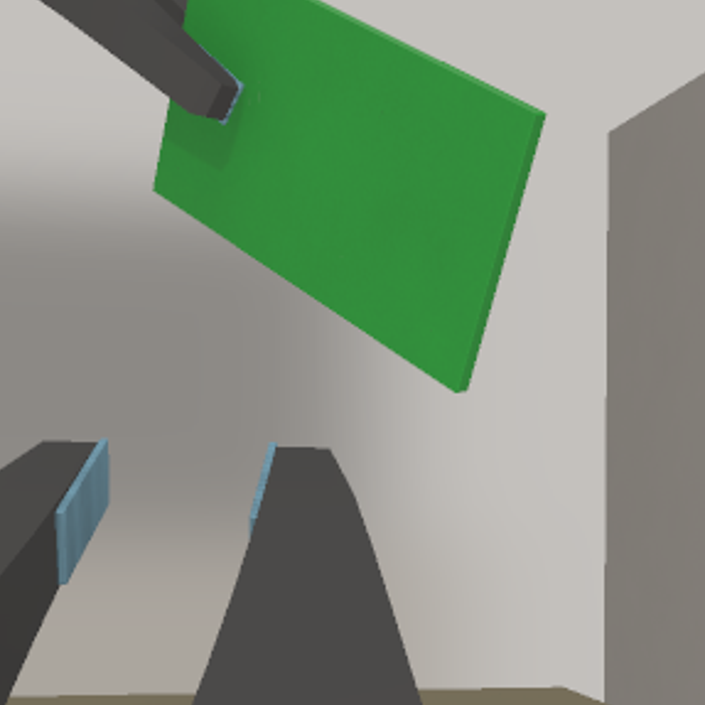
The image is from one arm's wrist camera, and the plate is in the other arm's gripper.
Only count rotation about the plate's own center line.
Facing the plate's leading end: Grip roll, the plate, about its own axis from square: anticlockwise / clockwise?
Anticlockwise
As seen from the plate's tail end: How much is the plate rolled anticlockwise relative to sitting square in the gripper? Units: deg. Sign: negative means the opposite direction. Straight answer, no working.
-10
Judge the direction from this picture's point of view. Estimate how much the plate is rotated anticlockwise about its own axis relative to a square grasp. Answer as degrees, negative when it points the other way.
10
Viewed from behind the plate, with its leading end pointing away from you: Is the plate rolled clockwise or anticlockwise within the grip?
Clockwise
